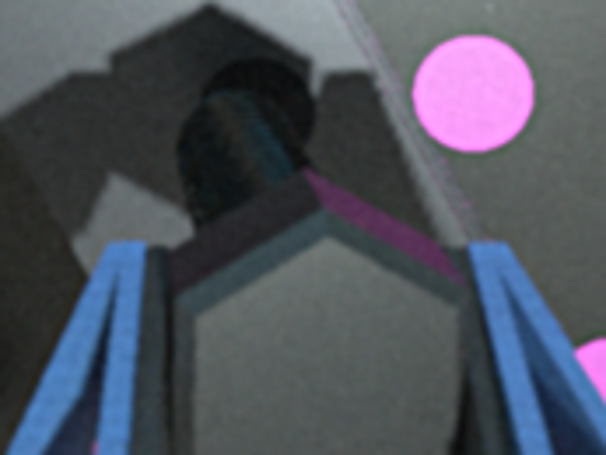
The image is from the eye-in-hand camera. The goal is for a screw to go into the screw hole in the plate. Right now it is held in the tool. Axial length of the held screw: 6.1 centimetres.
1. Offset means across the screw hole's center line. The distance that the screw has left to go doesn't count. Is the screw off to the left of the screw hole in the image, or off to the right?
It's off to the left.
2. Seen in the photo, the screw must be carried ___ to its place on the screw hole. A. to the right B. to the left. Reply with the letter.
A
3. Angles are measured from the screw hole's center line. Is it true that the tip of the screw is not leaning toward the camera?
Yes
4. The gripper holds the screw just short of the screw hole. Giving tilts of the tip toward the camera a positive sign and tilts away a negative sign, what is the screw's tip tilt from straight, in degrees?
-4.8°
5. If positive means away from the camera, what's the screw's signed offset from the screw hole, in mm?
+0.8 mm
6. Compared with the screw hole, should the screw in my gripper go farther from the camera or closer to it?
It should go closer to the camera.
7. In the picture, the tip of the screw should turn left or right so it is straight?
right
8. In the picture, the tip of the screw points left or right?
left
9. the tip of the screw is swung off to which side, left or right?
left
